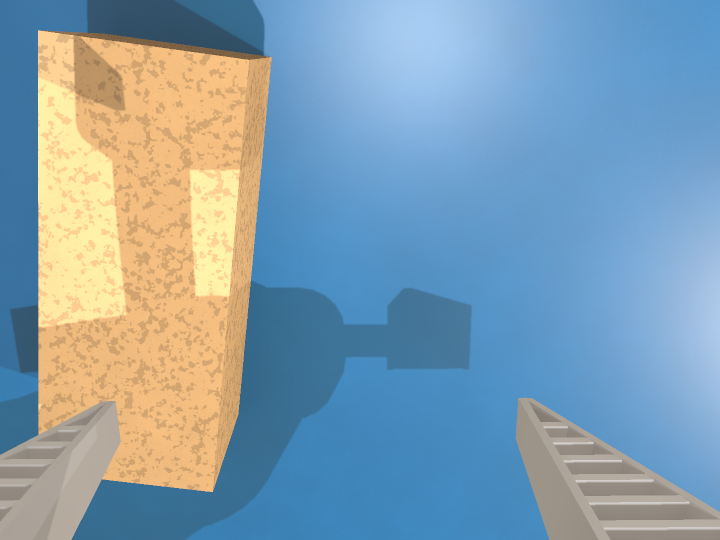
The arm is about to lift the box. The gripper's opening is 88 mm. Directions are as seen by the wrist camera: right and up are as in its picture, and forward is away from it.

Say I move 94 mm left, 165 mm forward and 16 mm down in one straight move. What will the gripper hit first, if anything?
The box

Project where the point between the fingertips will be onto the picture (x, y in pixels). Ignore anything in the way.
[132, 378]

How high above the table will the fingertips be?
19 mm

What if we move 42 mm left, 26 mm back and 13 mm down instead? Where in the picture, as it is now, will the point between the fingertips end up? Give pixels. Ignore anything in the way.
[80, 517]

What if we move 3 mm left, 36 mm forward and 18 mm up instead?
[315, 324]

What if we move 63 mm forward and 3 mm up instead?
[328, 366]
